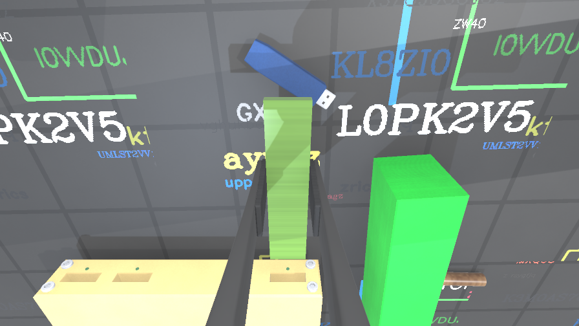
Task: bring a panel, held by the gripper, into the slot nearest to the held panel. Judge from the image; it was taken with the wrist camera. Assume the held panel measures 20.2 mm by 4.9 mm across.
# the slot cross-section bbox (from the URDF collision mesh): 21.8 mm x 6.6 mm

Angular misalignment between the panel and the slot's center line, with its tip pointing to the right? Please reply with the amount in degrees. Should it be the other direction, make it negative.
0
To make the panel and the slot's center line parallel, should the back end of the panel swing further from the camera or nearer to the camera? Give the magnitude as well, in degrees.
0°
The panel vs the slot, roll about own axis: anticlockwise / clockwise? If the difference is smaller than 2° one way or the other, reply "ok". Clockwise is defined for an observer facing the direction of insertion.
ok
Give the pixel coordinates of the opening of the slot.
[287, 277]
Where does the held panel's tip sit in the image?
[287, 255]
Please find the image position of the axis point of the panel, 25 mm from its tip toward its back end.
[287, 222]
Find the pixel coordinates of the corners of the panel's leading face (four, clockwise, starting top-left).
[270, 252], [305, 252], [305, 259], [270, 259]
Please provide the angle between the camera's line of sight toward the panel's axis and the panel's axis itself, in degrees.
42
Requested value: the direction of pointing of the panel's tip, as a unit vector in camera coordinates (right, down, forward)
[0.00, 0.87, 0.49]
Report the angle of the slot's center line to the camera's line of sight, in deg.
38
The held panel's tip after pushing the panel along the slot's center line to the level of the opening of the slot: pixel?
[287, 277]
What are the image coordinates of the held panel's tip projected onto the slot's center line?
[287, 255]
